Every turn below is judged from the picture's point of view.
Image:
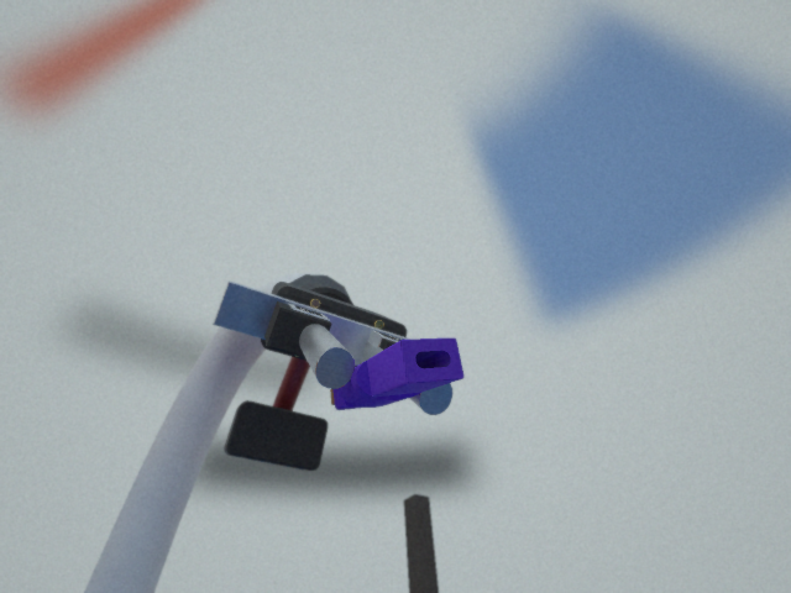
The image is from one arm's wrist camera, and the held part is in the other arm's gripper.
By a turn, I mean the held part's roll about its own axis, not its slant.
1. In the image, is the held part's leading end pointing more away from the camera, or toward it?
toward

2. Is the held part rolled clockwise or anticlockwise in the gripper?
anticlockwise
